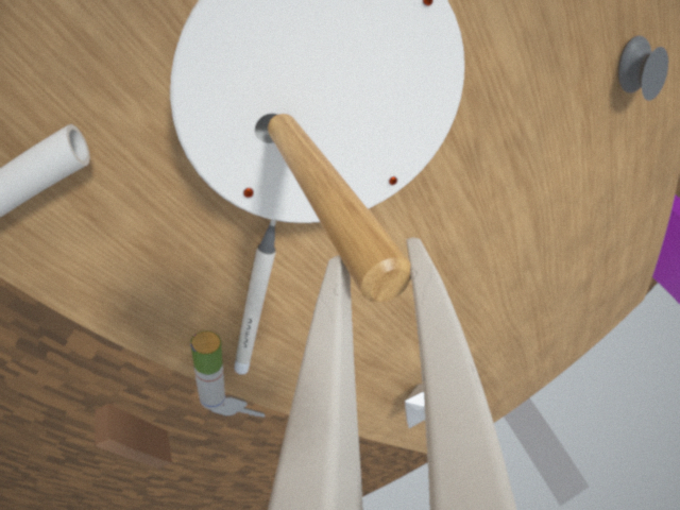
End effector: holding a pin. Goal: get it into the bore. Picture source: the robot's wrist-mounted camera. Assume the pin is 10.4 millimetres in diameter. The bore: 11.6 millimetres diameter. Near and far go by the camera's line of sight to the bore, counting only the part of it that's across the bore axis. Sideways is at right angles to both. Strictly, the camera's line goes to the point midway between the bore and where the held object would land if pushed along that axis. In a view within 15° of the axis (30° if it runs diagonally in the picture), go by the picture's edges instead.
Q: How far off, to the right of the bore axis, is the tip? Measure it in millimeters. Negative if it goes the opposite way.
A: 3.7
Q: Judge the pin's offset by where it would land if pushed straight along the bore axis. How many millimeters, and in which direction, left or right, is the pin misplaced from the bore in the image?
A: 3.7 mm, right
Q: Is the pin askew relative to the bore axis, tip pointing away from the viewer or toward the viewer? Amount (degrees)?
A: Away, 2 degrees
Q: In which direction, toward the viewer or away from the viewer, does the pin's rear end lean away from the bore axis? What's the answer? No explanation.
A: Toward
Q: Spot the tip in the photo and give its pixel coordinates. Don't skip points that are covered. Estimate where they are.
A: (281, 126)
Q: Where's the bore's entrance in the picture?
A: (270, 128)
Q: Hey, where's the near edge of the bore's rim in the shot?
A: (262, 115)
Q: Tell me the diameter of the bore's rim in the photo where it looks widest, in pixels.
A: 33 px
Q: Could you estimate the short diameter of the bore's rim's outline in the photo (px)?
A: 29 px
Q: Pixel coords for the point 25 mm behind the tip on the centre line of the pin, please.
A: (299, 152)
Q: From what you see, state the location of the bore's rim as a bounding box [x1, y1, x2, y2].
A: [254, 113, 286, 143]
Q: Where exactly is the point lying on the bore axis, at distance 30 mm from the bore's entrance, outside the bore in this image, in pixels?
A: (291, 164)
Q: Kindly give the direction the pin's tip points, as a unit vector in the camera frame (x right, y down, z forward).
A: [-0.34, -0.59, 0.73]
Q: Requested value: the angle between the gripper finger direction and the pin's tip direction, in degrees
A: 24 degrees
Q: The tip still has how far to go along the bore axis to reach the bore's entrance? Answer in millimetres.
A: 0.3 mm
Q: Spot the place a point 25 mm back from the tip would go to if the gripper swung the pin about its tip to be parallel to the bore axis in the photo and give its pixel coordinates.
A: (299, 154)
